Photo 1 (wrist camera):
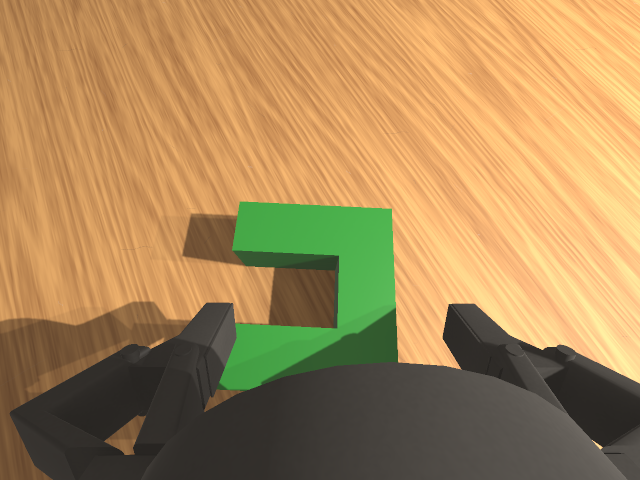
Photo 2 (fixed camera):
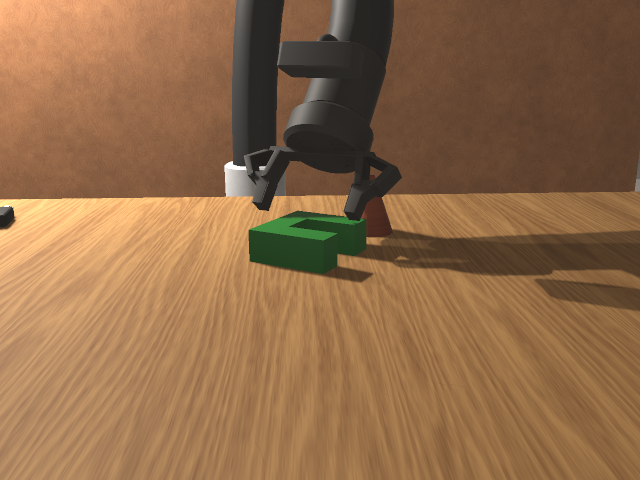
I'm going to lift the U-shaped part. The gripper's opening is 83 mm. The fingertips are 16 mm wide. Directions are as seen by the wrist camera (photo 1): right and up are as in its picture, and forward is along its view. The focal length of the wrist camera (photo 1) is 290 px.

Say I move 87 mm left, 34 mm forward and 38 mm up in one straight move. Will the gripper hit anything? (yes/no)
yes

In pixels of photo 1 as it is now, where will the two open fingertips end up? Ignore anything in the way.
(83, 227) and (247, 228)

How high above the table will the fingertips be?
16 mm

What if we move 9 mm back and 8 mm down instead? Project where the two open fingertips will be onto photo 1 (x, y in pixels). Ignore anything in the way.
(228, 350) and (455, 350)

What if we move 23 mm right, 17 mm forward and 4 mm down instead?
(297, 319) and (478, 320)
